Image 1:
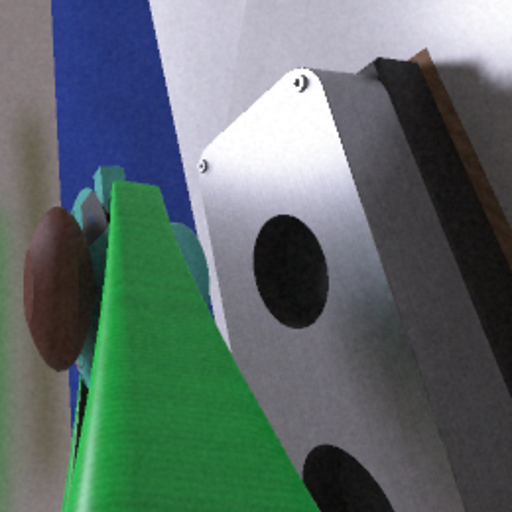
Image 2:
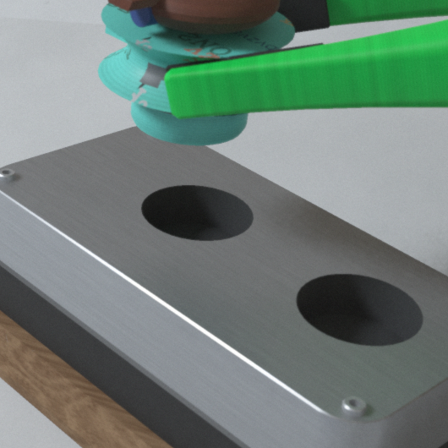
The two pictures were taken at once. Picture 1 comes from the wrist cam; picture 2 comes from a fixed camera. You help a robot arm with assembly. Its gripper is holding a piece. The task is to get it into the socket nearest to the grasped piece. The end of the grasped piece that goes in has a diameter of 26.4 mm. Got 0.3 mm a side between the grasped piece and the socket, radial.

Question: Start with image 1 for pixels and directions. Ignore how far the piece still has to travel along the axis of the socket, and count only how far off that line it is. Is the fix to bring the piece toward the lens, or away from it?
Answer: Toward the lens, 5.7 mm.

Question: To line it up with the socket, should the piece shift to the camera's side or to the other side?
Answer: the camera's side

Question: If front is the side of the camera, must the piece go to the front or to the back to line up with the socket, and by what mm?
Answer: To the front, 5.7 mm.
